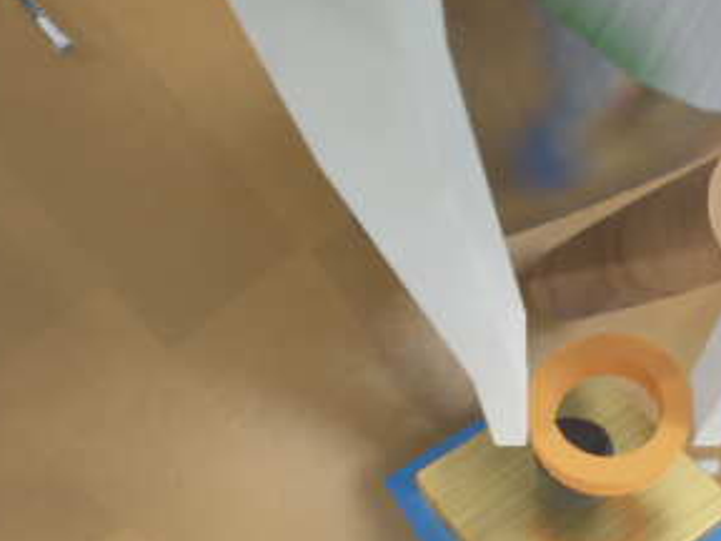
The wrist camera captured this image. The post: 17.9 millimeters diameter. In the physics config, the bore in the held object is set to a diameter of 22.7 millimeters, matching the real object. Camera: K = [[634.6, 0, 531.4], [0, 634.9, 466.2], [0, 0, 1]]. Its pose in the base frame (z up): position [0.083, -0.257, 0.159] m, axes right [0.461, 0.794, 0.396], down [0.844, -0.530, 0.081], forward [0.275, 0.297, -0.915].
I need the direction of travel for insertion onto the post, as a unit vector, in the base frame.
[0.66, 0.00, -0.75]
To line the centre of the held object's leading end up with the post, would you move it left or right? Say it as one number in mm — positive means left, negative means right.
6
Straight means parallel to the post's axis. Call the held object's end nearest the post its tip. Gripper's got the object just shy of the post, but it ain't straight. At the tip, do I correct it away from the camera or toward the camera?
Toward
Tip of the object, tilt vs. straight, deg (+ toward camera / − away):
-10°
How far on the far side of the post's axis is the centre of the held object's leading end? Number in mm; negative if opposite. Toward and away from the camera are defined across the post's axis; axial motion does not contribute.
4
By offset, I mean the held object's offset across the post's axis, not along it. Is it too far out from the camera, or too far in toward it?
Too far out from the camera, 4 mm.
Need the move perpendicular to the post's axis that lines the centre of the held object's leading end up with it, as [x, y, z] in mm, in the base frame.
[-1.6, -7.1, -1.4]
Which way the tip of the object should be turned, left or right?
It should be turned to the left.
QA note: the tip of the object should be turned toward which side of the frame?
Left
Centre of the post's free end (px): x=574, y=444
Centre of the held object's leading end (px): x=607, y=421
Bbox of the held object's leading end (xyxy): [529, 352, 687, 496]
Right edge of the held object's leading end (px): x=686, y=429
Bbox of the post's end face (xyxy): [543, 418, 605, 471]
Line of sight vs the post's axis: 32°
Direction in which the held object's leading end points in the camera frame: [0.10, 0.34, 0.93]
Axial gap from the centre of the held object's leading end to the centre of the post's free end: 5 mm
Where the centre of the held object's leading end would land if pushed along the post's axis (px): x=605, y=434
